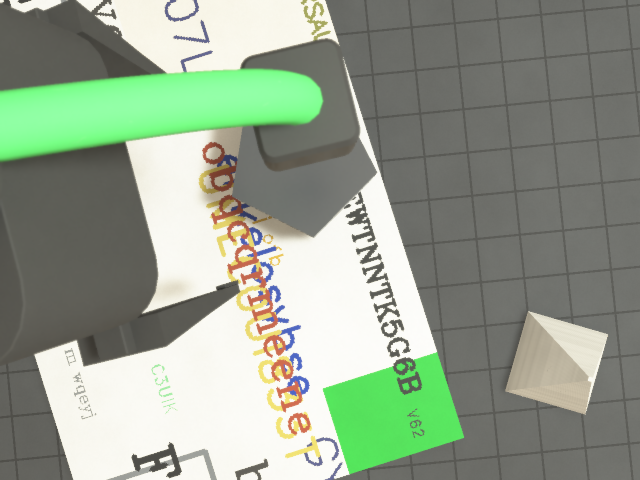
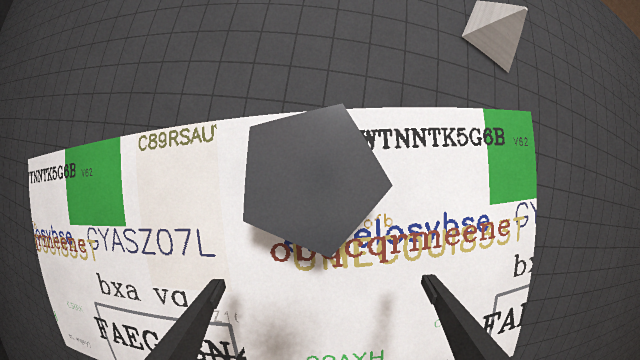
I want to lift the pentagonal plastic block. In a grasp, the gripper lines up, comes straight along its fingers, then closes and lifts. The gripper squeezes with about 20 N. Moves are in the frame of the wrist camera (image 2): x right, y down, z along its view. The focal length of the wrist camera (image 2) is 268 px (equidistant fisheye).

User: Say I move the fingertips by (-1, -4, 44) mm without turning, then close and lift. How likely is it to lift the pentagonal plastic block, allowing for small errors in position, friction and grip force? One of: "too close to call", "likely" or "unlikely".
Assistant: unlikely

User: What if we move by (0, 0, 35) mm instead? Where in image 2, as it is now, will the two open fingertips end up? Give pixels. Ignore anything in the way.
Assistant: (244, 261) and (400, 258)

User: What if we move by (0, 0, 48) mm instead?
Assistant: (249, 256) and (394, 253)

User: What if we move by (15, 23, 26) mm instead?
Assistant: (268, 304) and (426, 297)

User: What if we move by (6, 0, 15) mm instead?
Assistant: (245, 273) and (422, 268)

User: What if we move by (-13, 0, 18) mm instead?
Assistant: (213, 269) and (386, 269)

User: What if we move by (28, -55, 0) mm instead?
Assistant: (280, 166) and (475, 163)
